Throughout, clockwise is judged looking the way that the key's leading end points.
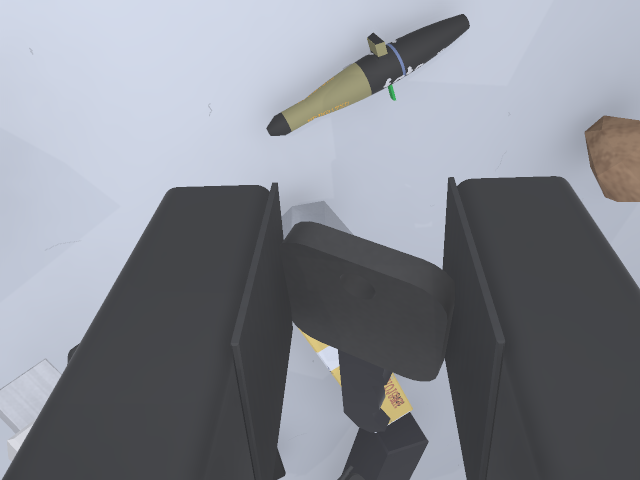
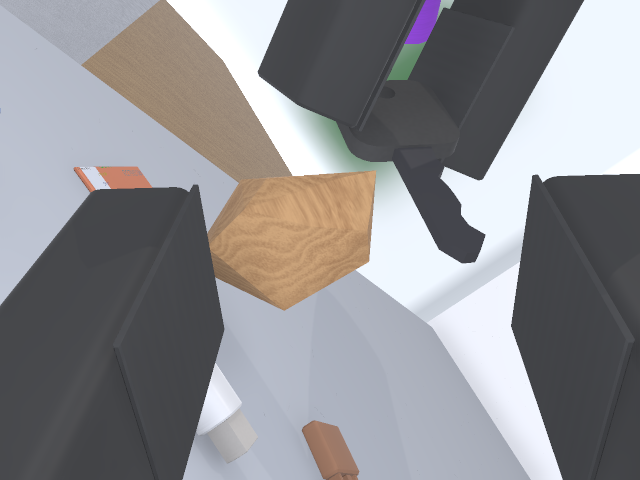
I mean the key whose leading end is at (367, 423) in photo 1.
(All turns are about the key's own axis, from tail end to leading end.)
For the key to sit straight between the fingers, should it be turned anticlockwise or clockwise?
Anticlockwise
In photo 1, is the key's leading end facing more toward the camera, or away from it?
Away
